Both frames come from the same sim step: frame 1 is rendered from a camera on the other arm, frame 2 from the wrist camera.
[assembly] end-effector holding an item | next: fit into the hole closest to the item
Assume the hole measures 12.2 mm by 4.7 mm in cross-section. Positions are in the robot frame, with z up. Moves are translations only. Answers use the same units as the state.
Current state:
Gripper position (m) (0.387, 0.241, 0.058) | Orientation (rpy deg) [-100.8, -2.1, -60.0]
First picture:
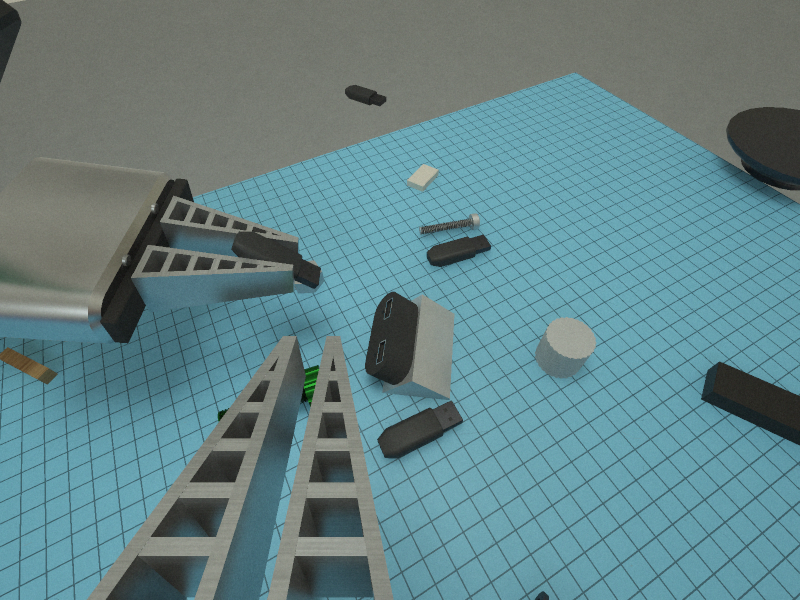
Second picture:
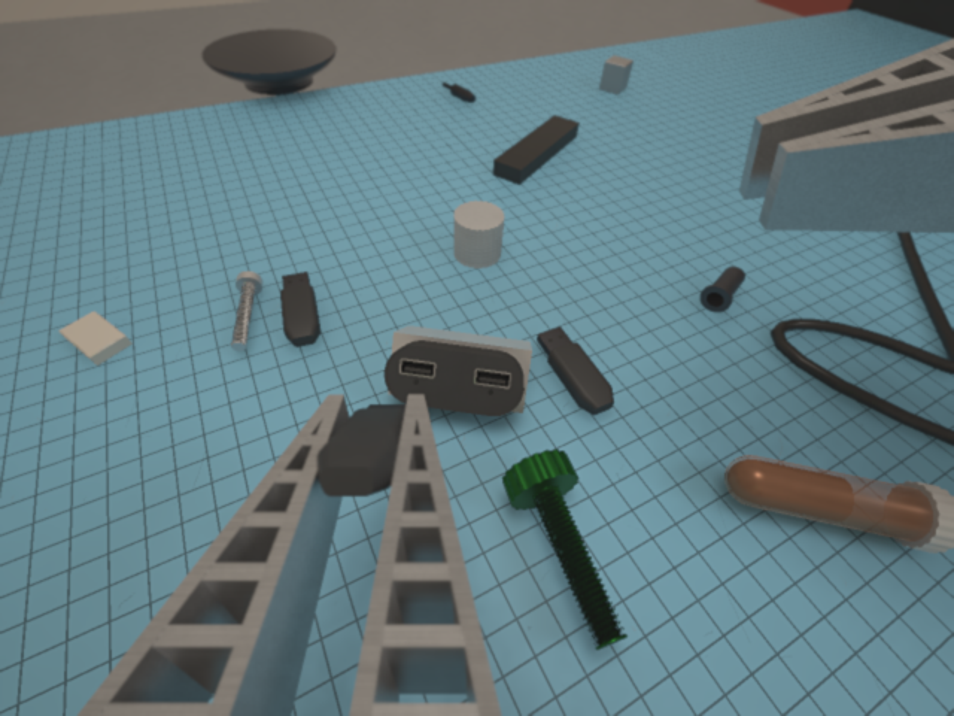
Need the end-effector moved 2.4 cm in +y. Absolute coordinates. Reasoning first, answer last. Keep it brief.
Now at (0.387, 0.241, 0.058)
Move by (0.000, 0.024, 0.000)
x: 0.387 + 0.000 = 0.387
y: 0.241 + 0.024 = 0.265
z: 0.058 + 0.000 = 0.058
Final answer: (0.387, 0.265, 0.058)
